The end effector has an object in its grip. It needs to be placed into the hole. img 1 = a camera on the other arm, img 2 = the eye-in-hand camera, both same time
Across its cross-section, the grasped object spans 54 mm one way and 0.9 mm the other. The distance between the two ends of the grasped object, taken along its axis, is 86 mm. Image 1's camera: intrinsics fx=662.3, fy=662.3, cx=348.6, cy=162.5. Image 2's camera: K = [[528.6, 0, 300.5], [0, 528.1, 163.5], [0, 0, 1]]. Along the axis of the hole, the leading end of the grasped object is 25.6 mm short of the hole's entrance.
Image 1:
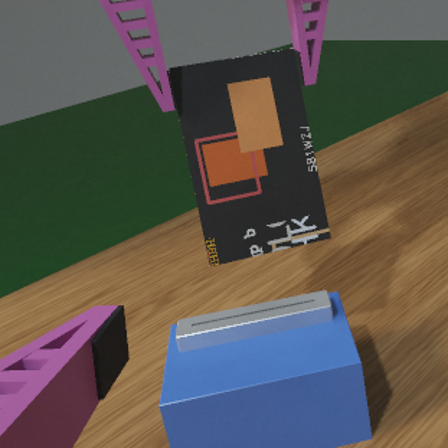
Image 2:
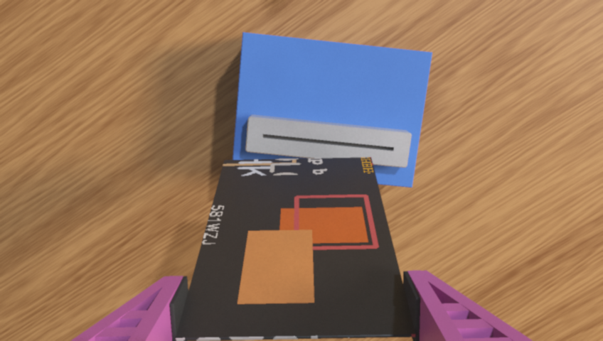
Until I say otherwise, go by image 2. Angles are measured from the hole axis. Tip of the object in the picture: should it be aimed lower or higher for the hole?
lower
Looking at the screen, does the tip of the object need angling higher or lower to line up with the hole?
Lower
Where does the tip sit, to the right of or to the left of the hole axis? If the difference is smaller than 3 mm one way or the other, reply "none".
Left
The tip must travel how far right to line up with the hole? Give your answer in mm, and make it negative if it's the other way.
12.7
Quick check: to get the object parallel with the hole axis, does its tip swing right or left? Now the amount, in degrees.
0 degrees
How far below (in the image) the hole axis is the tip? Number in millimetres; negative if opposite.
2.0
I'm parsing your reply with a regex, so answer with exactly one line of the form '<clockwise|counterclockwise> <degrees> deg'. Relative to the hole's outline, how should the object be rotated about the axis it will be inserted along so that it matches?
clockwise 7 deg
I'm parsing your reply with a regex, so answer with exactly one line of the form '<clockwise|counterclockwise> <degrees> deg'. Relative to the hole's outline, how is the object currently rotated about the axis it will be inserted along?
counterclockwise 7 deg
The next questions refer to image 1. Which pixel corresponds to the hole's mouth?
[253, 312]
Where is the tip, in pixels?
[271, 252]
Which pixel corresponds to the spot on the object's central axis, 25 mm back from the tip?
[260, 196]
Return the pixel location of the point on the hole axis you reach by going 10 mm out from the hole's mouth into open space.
[250, 292]
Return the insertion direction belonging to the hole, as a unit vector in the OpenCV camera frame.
[0.12, 0.94, 0.32]
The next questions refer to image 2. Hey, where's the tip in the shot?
[297, 159]
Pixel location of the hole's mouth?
[328, 142]
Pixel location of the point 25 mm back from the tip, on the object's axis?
[297, 195]
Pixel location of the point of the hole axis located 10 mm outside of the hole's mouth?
[329, 146]
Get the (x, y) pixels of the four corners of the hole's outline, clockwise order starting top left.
[264, 134], [392, 147], [391, 150], [264, 138]
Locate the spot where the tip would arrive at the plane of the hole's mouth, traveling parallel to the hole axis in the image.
[297, 147]
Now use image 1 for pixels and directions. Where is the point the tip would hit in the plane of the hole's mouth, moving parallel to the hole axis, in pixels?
[281, 303]
